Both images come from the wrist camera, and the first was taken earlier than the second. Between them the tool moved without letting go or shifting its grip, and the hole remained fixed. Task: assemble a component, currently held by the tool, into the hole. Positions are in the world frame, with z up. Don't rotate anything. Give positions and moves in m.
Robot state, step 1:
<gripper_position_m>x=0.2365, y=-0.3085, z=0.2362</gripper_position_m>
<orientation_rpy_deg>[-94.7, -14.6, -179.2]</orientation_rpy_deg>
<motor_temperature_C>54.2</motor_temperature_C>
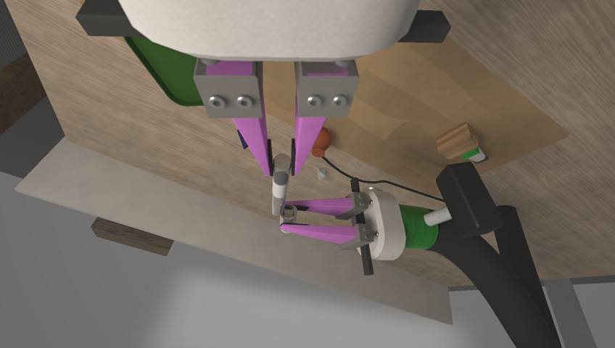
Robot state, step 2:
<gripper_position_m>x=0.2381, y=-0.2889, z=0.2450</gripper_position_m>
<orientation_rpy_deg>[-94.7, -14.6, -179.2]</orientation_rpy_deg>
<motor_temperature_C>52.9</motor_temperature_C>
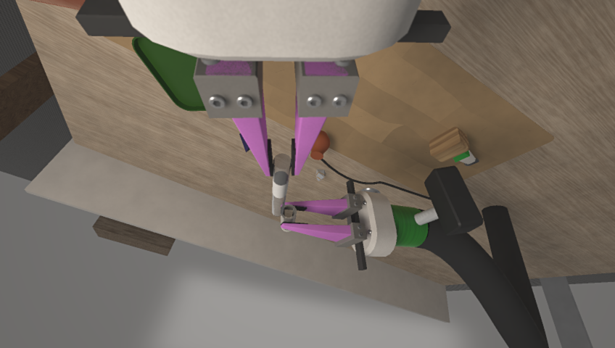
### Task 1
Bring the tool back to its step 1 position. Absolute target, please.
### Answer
x=0.2365, y=-0.3085, z=0.2362
